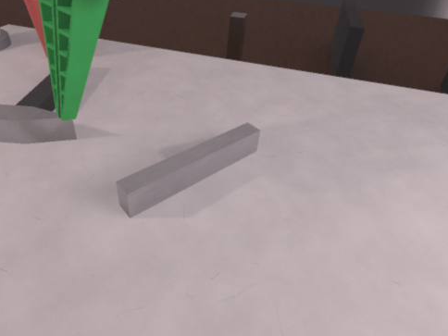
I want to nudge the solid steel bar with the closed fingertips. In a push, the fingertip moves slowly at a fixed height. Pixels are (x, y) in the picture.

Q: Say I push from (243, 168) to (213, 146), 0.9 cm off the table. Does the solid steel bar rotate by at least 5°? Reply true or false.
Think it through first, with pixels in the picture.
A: In the picture, it goes mostly left.
The center of mass is at (196, 164).
The push's line passes above the center of mass.
Pushing left, above the center of mass, turns it counterclockwise.
Answer: true
